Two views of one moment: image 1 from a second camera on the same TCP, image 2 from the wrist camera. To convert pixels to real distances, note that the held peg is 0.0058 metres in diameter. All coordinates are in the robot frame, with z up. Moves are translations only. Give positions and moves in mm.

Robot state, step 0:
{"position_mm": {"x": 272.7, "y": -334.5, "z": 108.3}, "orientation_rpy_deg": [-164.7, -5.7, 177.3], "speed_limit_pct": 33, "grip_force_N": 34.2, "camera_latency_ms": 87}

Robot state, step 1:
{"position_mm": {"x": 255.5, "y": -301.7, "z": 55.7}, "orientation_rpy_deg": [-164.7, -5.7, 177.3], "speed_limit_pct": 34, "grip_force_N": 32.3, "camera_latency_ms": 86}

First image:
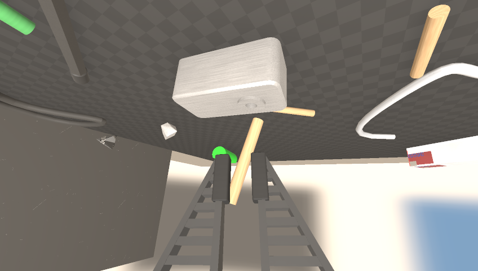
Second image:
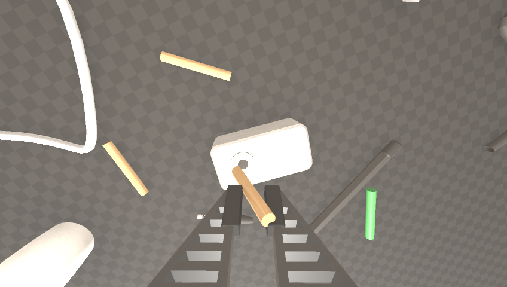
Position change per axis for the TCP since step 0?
{"x": -17.2, "y": 32.8, "z": -52.6}
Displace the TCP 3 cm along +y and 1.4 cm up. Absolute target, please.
{"x": 255.5, "y": -271.7, "z": 69.7}
